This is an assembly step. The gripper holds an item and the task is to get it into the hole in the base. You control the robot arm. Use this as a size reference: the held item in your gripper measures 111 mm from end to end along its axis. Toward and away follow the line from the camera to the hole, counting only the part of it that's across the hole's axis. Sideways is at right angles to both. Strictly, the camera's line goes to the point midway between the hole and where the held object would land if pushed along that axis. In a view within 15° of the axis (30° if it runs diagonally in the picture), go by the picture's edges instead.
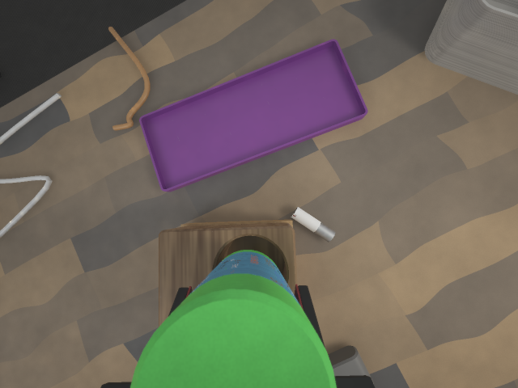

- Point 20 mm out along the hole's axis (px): (246, 280)
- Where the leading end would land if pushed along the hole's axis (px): (249, 279)
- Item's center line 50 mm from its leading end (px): (244, 310)

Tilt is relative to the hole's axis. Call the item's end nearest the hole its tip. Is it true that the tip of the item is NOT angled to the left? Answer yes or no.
no

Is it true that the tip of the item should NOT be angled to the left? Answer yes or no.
yes
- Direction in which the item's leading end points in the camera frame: [-0.02, 0.16, 0.99]
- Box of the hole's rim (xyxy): [214, 236, 286, 309]
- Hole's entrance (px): (250, 272)
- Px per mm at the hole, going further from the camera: 1.2

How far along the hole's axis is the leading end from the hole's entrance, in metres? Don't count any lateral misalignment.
Hard to tell at this size: probably 0.000 to 0.017 m. A closer look would help.

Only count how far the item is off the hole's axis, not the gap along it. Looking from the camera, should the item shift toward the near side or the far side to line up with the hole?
Near side

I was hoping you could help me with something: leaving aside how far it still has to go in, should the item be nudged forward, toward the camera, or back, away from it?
forward

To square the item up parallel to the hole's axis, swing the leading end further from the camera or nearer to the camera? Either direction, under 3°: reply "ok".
Nearer
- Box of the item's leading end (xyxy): [214, 252, 279, 319]
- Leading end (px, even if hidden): (247, 285)
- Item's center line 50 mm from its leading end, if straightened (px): (233, 318)
